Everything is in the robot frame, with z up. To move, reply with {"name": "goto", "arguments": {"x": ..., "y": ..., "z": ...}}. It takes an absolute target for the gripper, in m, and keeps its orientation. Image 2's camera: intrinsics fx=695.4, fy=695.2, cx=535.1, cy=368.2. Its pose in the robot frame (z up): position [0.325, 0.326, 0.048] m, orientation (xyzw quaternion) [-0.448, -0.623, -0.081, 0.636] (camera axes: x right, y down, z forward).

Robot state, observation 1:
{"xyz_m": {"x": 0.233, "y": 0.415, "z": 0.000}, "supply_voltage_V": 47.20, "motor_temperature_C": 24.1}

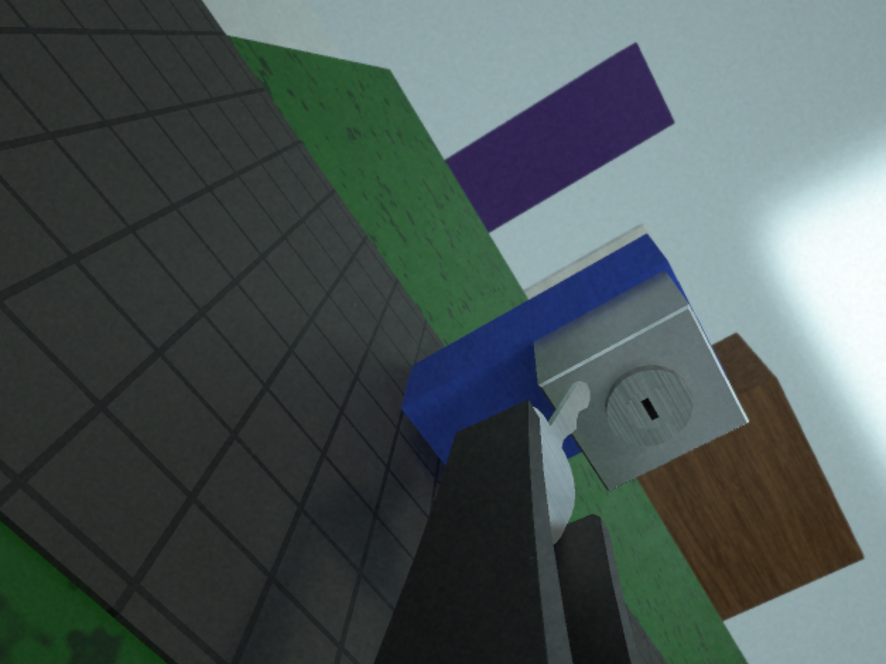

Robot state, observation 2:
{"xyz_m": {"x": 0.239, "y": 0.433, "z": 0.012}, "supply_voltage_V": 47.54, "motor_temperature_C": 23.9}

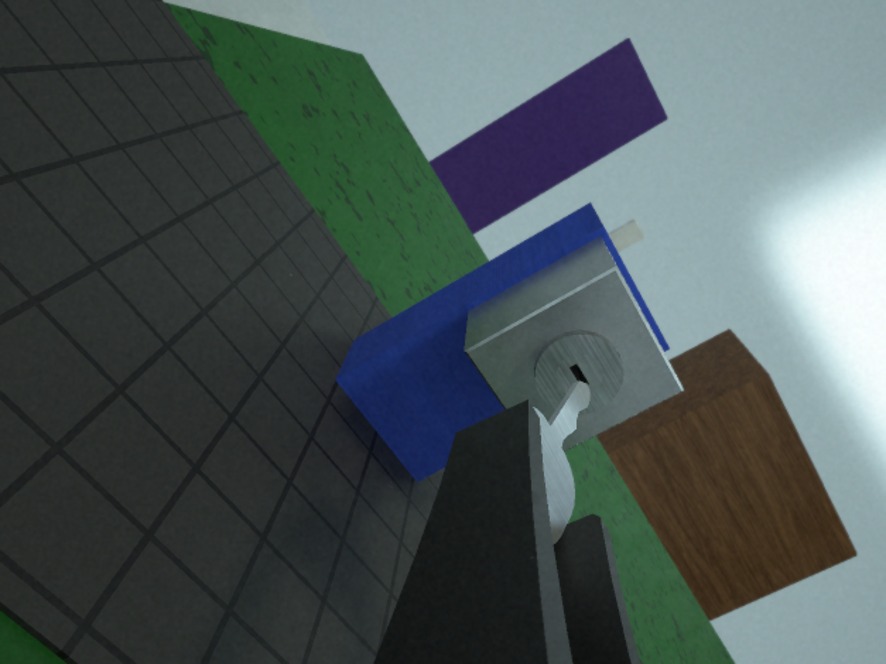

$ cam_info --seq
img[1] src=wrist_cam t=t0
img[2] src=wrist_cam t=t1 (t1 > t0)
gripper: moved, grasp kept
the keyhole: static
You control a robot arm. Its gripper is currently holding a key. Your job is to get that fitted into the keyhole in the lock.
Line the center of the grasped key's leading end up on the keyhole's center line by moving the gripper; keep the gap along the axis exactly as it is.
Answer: {"name": "goto", "arguments": {"x": 0.239, "y": 0.433, "z": 0.011}}

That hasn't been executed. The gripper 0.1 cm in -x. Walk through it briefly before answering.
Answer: Now at {"x": 0.239, "y": 0.433, "z": 0.012}
Move by {"x": -0.001, "y": 0.000, "z": 0.000}
x: 0.239 - 0.001 = 0.238
y: 0.433 + 0.000 = 0.433
z: 0.012 + 0.000 = 0.012
So: {"name": "goto", "arguments": {"x": 0.238, "y": 0.433, "z": 0.012}}

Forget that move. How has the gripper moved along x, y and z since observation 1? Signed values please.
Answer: {"x": 0.006, "y": 0.018, "z": 0.012}
